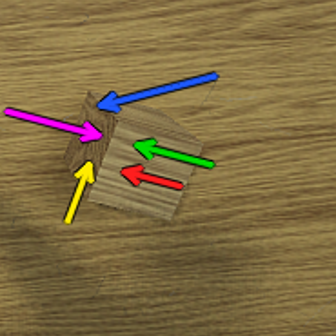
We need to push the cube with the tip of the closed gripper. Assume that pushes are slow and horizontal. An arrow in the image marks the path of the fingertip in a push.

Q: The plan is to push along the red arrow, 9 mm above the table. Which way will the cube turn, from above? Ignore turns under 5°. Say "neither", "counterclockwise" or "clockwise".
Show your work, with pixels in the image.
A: The push goes from (180, 186) to (124, 171).
In the image, it goes mostly left.
The center of mass is at (126, 151). Projected to the push's height, it's at (118, 142).
The push's line passes below the center of mass.
Pushing left, below the center of mass, turns it clockwise.
Answer: clockwise
